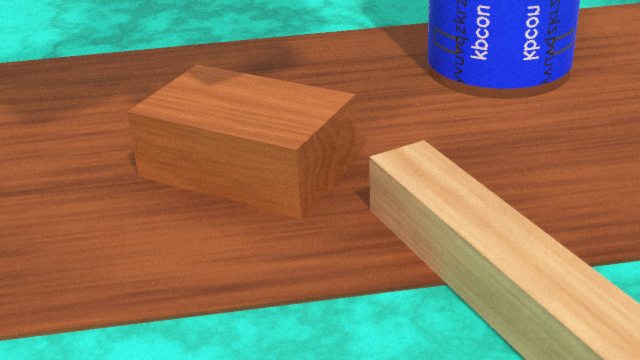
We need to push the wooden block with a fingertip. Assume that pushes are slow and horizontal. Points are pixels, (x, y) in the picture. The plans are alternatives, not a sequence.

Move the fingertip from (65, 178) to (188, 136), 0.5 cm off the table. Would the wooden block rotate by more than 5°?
Yes.

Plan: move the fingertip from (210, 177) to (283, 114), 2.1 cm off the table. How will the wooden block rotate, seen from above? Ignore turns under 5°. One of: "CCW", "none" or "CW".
CCW

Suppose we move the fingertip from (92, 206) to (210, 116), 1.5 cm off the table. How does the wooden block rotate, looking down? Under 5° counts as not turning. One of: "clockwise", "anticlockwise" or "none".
clockwise

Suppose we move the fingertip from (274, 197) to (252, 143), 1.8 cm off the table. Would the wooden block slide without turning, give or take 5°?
No.

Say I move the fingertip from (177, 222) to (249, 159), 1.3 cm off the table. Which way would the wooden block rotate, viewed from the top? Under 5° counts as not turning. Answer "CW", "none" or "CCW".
CCW

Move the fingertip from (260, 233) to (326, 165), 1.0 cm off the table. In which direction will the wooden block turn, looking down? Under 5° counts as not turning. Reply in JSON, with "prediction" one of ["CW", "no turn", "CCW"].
{"prediction": "CCW"}

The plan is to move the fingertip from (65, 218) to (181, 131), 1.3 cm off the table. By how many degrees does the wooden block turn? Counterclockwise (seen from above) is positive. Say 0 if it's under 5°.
-33

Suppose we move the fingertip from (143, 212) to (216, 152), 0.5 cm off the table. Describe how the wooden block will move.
It slides, and turns clockwise by about 35° (seen from above).
